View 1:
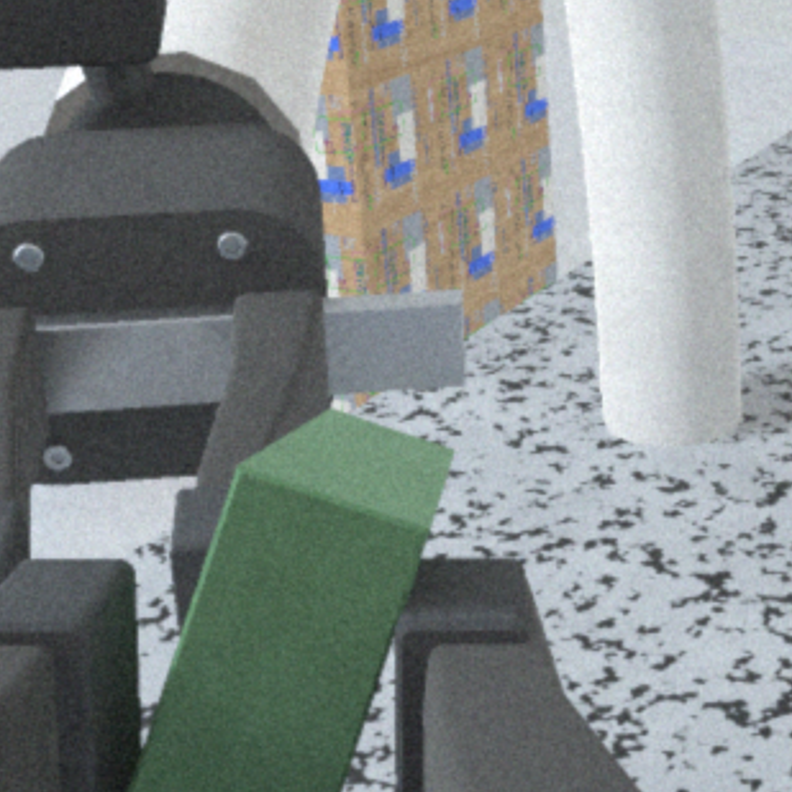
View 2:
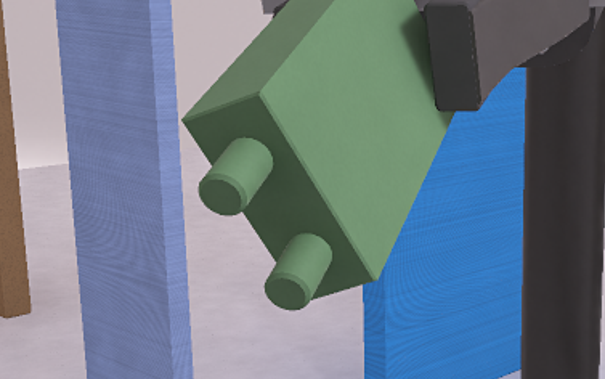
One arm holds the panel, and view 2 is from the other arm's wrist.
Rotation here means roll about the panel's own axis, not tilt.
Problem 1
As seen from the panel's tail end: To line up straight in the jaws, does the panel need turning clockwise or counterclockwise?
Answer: counterclockwise

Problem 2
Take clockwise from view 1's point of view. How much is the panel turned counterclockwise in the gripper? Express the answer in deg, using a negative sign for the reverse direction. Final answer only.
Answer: -19

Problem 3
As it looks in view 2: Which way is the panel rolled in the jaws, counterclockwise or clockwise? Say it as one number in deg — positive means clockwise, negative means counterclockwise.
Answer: -19

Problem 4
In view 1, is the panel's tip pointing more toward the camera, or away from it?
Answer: away

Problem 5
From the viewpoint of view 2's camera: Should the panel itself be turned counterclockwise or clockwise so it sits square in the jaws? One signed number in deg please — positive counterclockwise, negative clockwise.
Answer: -19
